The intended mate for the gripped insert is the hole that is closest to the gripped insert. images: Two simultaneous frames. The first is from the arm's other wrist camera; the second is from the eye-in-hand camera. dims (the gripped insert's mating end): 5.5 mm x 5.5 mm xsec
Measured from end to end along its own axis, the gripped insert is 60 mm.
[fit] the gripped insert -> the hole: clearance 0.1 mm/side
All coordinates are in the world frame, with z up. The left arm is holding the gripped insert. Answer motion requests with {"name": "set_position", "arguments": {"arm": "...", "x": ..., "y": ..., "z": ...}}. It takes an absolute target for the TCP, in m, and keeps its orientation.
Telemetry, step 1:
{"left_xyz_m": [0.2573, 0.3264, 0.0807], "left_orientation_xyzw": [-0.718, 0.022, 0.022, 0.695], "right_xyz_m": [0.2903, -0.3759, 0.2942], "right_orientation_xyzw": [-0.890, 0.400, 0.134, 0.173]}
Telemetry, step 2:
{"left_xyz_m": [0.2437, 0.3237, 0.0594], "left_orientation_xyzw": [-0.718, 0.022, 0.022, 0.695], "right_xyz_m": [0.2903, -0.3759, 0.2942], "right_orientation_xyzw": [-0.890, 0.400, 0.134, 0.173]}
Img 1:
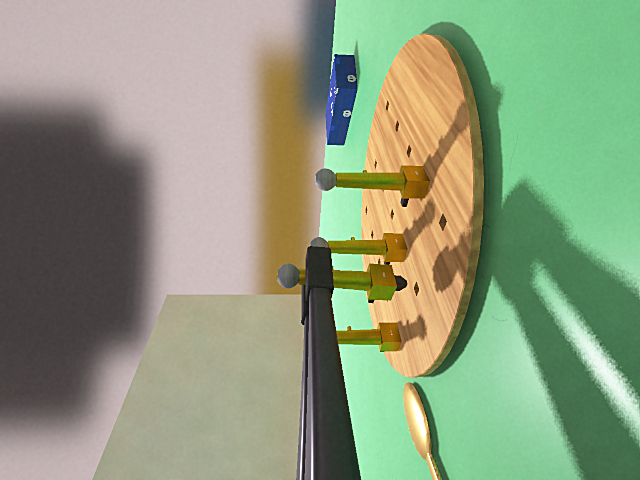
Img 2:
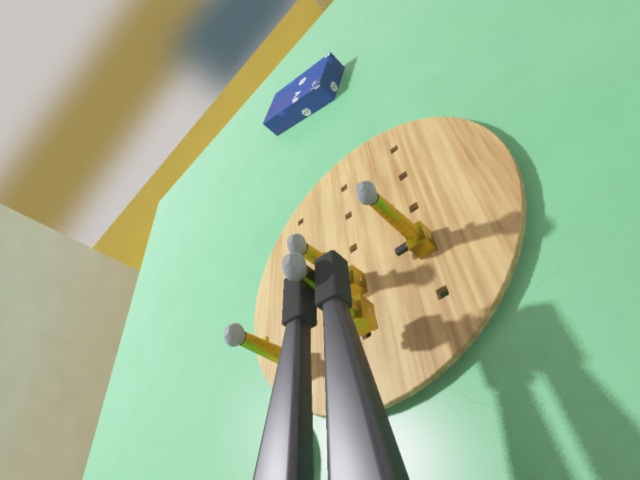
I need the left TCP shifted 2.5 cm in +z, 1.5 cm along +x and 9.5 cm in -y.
{"name": "set_position", "arguments": {"arm": "left", "x": 0.2587, "y": 0.2287, "z": 0.0844}}
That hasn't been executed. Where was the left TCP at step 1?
[0.2573, 0.3264, 0.0807]
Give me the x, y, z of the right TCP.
[0.2903, -0.3759, 0.2942]
